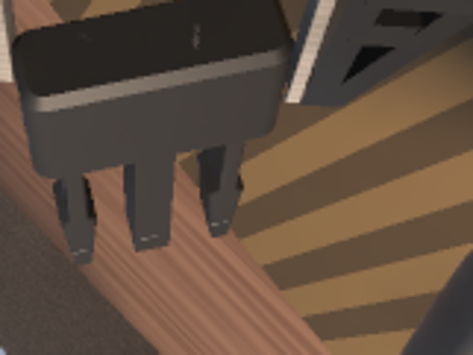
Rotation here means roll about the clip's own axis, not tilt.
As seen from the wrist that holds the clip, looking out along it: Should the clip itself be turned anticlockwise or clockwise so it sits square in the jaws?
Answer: clockwise
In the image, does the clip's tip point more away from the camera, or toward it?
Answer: away
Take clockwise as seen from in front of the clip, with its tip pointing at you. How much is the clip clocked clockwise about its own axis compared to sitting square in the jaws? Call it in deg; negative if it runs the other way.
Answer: 17
